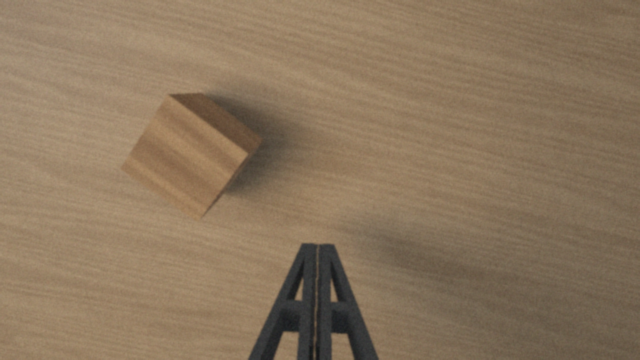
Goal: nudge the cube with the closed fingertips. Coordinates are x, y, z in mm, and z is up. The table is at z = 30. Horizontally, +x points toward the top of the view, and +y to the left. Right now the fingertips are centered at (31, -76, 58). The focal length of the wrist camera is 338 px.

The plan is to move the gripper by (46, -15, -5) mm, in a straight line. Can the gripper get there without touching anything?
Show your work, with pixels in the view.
Path of the gripper's tip: (317, 250) to (359, 127)
Height above the table: 28 mm to 22 mm
Nothing is in the way.
Answer: Yes
